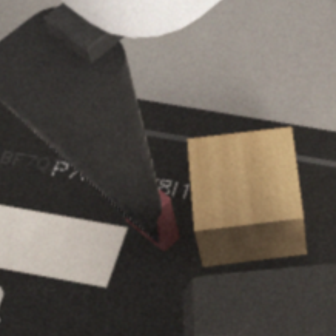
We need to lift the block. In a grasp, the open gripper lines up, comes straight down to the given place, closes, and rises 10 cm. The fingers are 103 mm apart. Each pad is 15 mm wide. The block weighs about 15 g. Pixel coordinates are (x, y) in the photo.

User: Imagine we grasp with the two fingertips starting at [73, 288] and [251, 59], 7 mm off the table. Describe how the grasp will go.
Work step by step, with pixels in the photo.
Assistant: Way in: clear.
The fingers overlap it by 16 mm from their tips.
They meet a corner or a slope.
That's too steep for friction to hold.
Answer: It slips out as the fingers close.
